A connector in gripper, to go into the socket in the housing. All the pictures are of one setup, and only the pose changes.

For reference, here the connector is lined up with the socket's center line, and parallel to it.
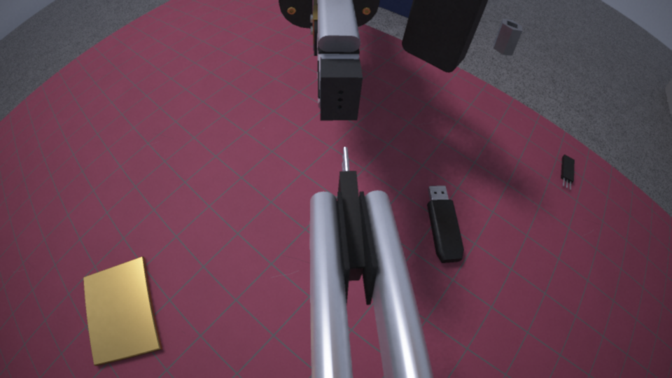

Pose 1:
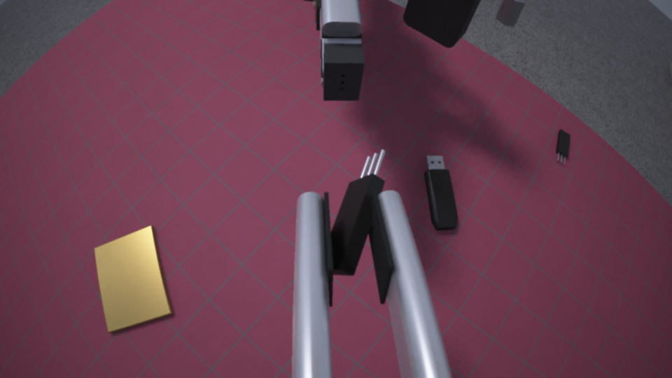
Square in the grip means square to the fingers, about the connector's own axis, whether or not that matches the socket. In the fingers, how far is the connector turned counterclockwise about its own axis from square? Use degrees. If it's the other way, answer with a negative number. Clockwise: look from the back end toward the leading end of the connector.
-28.6
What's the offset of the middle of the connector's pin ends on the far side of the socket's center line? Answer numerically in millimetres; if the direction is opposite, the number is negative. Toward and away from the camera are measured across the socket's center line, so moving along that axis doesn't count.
-5.4
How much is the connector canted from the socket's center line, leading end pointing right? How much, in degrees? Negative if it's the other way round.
21.6
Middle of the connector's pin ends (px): (376, 154)
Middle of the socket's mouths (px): (342, 83)

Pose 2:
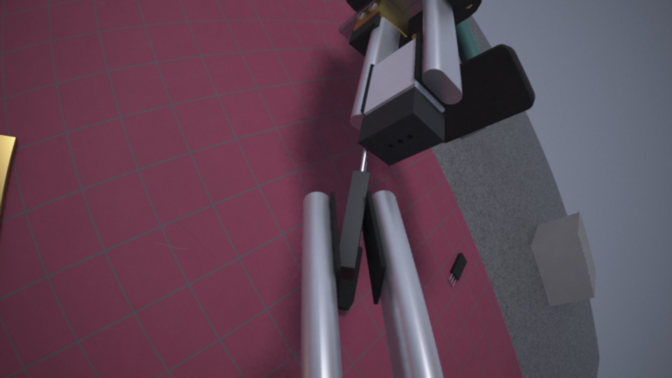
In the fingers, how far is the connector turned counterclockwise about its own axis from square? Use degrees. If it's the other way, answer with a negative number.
4.3
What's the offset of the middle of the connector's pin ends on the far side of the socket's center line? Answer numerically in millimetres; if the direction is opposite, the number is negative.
8.1
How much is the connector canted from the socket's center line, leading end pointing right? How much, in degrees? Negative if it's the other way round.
-1.1
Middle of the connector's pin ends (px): (365, 155)
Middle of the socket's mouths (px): (400, 142)

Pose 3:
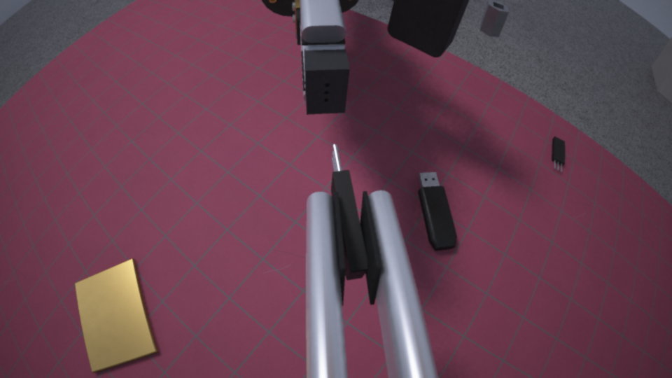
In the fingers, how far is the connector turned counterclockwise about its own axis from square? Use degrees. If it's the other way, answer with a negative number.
-0.4
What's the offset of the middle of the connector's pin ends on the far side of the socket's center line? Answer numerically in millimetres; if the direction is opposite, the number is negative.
1.8
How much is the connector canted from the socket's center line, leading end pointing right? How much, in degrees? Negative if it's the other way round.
-3.4
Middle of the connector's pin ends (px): (334, 152)
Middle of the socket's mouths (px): (326, 93)

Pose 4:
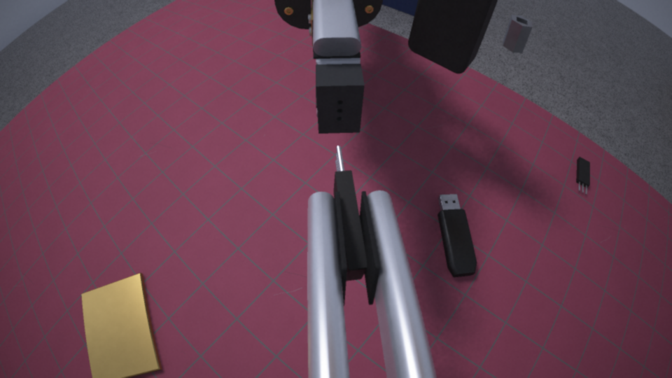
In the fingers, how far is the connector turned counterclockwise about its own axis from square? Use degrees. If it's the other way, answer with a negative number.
-0.1
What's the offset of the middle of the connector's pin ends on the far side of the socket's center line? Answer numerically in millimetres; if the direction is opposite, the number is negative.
6.0
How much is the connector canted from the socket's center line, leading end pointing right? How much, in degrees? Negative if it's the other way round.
-4.1
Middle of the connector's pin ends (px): (337, 154)
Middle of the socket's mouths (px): (339, 111)

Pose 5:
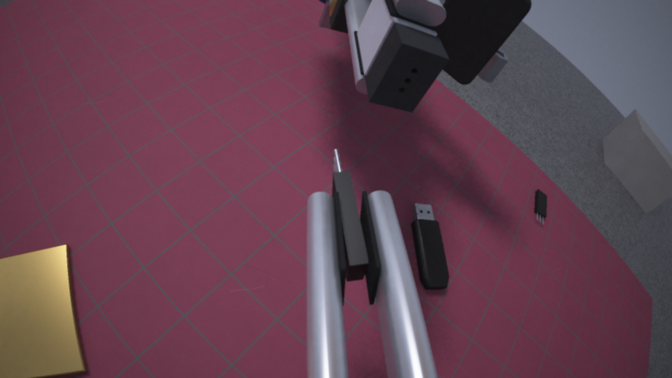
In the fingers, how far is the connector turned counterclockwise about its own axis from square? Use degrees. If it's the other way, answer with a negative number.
0.1
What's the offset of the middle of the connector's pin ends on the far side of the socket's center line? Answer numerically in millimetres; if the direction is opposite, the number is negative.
20.9
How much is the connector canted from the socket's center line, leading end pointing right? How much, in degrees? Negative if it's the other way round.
-6.2
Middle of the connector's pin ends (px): (335, 158)
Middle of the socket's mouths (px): (407, 81)
